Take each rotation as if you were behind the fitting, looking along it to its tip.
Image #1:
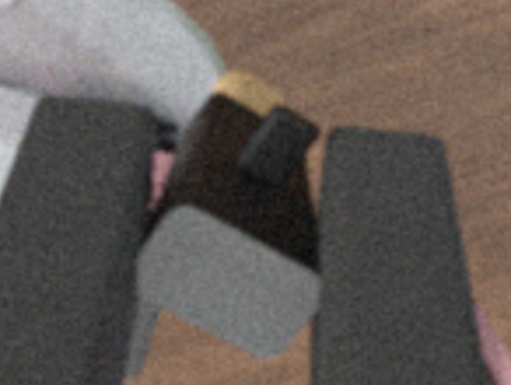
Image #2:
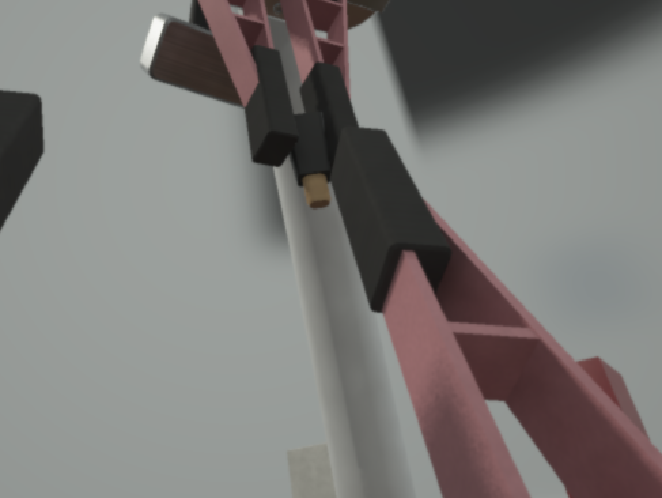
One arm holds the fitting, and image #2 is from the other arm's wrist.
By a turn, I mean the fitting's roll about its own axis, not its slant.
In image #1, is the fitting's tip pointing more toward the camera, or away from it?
Away

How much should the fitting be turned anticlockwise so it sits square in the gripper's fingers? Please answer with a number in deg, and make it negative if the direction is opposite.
26.6
